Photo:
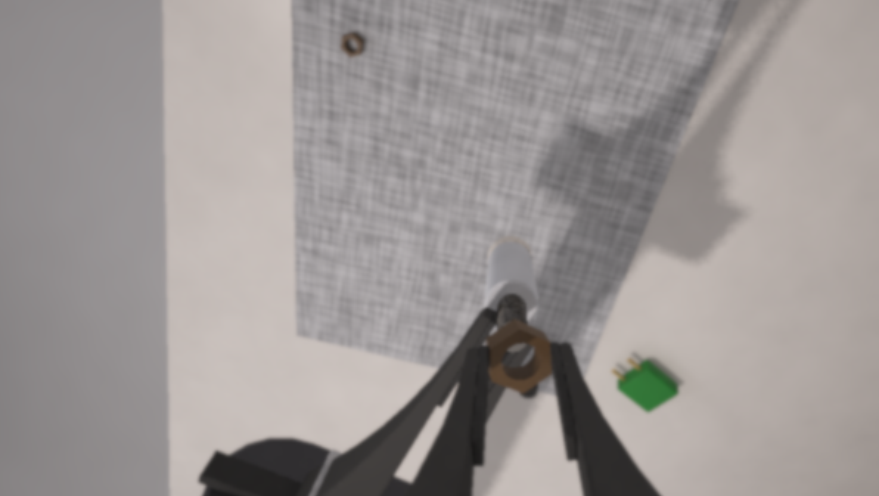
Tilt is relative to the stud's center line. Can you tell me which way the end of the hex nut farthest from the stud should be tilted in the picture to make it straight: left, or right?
Left

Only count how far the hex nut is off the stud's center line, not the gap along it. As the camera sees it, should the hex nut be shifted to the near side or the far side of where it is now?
the far side

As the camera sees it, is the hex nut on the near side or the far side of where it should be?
the near side

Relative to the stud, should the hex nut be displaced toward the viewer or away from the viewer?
Away from the viewer
